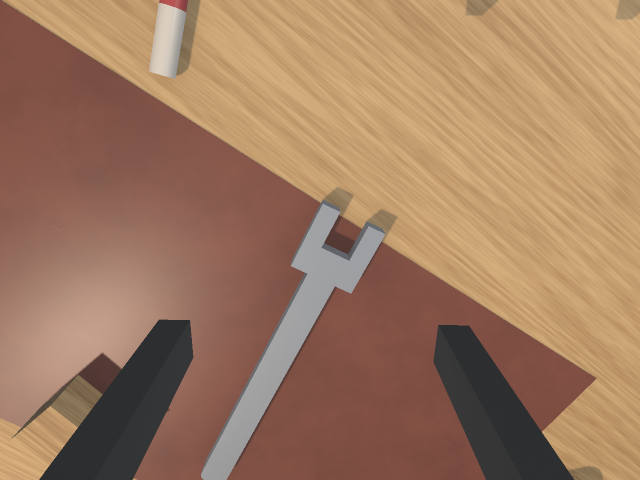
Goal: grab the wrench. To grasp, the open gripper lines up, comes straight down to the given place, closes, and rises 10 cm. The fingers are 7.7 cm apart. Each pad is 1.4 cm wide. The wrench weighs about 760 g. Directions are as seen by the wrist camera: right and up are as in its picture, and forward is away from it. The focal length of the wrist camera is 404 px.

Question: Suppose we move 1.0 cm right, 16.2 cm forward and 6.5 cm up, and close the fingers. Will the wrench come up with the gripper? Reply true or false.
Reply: false
